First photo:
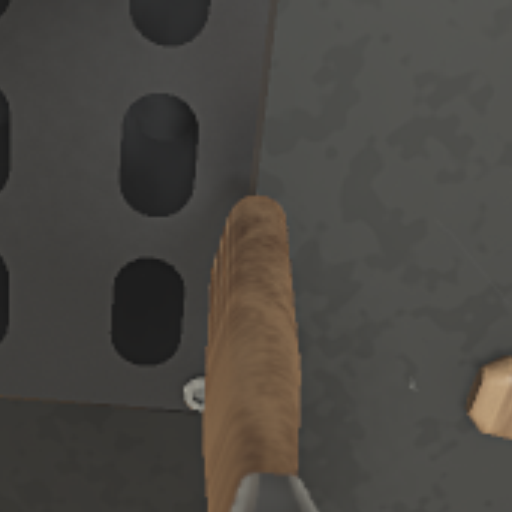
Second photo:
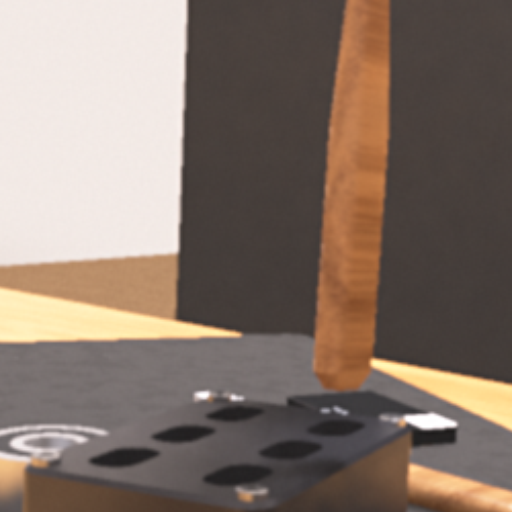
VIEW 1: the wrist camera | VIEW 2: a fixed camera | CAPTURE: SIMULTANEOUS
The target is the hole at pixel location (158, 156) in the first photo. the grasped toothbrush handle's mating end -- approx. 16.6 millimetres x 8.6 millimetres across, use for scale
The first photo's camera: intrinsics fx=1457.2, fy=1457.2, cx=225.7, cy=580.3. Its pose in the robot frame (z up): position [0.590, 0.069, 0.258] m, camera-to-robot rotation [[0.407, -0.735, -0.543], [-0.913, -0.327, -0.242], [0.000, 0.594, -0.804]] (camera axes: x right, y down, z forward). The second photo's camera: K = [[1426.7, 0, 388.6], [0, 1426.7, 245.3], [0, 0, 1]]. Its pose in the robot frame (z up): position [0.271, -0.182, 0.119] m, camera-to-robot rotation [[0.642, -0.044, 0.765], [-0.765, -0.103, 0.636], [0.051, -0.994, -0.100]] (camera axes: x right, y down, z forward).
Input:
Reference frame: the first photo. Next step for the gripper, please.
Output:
Swing the grasped toothbrush handle's tail end 6° further from the camera, pivoting on its leading end. Roll it 12° anticlockwise, as seen from its tail end. Shift the grasped toothbrush handle 14 mm to the left and 6 mm nearer to the camera. Then slide it straight in.
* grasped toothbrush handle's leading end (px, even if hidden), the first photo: (248, 241)
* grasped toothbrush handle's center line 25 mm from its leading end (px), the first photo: (249, 300)
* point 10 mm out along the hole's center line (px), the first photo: (156, 180)
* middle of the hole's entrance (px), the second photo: (291, 449)
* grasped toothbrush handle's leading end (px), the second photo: (341, 388)
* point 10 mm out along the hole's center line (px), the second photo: (292, 408)
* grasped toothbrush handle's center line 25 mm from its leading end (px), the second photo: (348, 279)
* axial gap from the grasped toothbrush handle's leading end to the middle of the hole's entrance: 17 mm
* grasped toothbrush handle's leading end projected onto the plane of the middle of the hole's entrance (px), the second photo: (337, 462)
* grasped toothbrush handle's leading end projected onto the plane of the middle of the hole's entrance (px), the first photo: (246, 197)
